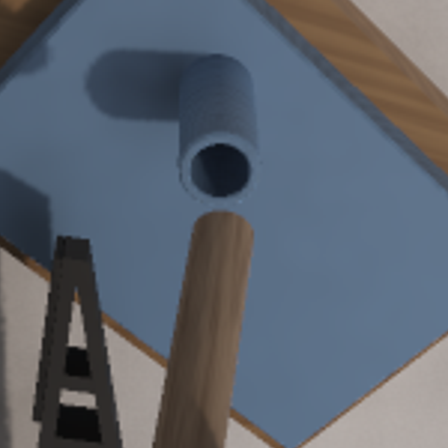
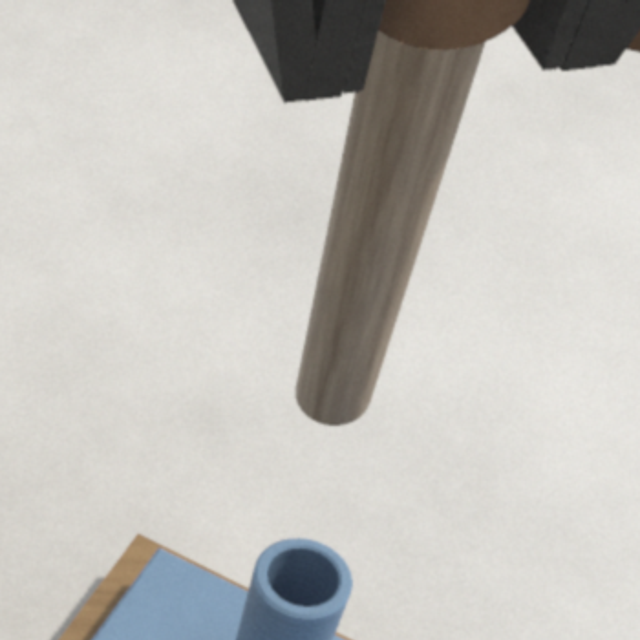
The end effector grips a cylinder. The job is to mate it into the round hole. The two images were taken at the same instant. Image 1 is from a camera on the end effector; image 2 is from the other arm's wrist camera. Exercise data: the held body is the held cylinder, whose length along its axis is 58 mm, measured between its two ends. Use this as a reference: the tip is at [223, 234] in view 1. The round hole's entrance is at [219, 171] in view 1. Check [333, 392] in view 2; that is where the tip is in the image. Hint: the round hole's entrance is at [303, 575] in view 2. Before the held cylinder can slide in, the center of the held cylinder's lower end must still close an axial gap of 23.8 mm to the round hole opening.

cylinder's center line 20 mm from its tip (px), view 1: [202, 359]
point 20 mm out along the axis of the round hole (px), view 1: [223, 251]
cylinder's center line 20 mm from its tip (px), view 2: [368, 258]
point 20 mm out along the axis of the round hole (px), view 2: [341, 456]
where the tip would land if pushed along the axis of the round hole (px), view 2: [289, 541]
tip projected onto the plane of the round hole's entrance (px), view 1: [219, 139]
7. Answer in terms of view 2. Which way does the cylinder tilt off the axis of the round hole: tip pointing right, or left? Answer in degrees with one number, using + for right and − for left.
1
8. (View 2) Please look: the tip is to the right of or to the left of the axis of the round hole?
left
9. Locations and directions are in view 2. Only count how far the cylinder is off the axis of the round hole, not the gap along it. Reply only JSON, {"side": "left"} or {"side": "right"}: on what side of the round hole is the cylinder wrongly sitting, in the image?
{"side": "left"}
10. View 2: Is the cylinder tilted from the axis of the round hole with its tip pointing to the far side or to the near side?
far side
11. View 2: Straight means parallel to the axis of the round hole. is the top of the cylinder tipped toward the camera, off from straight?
yes
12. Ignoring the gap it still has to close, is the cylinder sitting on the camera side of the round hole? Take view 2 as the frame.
No
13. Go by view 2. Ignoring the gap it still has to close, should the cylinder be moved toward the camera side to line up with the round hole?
Yes
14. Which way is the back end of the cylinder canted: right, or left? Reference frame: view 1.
It's canted left.
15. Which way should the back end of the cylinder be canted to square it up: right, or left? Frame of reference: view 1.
It should be canted right.
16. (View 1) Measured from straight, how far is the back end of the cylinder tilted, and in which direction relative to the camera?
11°, away from the camera
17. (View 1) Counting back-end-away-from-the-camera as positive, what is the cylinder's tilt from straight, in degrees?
11 degrees
